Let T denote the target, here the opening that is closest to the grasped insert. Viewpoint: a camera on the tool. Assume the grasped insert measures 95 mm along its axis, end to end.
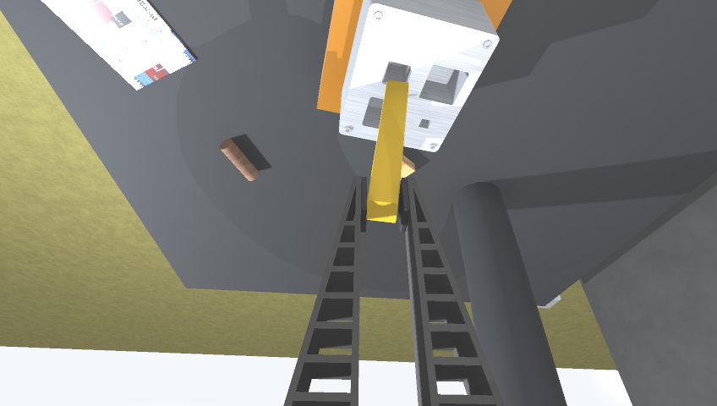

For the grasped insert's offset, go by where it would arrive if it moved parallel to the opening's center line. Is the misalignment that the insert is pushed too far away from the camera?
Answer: Yes
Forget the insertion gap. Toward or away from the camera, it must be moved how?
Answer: Toward the camera
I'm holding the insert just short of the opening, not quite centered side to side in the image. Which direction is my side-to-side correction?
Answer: Rightward.
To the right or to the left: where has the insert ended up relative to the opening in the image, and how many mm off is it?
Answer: To the left, 1.1 mm
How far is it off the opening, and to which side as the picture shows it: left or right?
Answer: 1.1 mm to the left
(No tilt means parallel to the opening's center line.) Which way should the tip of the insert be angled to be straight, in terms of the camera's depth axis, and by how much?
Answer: Toward the camera, 3°
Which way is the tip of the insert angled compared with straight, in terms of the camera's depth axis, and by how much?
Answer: Away from the camera, 3°
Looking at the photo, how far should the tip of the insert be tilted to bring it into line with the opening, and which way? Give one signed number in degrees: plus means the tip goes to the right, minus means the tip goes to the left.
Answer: -7°
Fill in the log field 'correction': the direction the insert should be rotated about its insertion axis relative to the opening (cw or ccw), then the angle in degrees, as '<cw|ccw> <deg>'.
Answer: cw 13
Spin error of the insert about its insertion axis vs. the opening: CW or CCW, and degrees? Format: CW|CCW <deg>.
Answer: CCW 13
